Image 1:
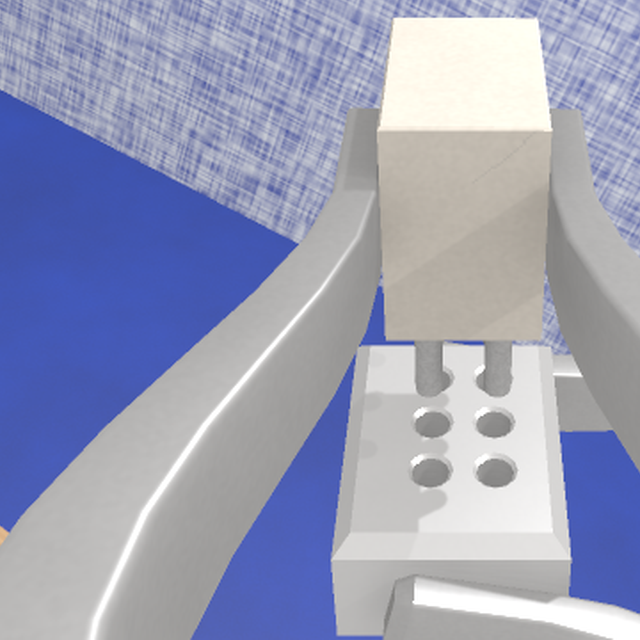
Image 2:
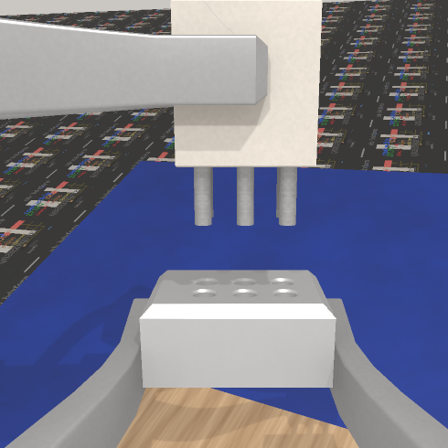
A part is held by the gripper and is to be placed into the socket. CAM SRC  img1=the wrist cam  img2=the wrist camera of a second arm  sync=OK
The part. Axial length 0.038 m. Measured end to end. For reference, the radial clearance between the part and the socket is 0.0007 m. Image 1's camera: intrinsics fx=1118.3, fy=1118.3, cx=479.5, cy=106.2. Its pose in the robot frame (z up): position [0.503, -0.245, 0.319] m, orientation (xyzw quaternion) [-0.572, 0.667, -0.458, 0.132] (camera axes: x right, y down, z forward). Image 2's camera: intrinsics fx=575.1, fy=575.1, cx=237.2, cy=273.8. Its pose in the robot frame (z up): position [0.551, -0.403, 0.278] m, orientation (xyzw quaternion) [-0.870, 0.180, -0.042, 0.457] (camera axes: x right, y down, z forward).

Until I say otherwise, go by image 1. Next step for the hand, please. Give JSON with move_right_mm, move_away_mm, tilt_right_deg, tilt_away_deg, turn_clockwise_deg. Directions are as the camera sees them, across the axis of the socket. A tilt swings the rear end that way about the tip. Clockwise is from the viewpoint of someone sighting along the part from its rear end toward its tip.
{"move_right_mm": 0.0, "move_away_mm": 0.0, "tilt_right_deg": 0, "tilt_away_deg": 0, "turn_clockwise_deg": 0}
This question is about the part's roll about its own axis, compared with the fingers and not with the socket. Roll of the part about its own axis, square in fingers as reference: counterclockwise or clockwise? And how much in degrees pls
0°
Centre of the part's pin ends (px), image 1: (463, 341)
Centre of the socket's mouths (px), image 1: (463, 421)
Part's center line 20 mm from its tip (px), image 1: (464, 209)
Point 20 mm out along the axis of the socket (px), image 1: (463, 302)
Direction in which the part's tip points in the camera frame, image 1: [-0.01, 0.87, 0.50]
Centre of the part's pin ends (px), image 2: (245, 220)
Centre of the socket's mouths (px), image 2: (244, 287)
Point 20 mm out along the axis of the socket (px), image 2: (245, 188)
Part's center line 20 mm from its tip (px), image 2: (245, 115)
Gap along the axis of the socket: 13.8 mm
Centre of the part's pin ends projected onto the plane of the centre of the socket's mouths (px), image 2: (244, 287)
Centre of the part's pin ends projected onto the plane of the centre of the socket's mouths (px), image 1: (463, 421)
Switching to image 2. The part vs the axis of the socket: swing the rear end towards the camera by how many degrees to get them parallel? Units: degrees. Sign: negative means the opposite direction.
0
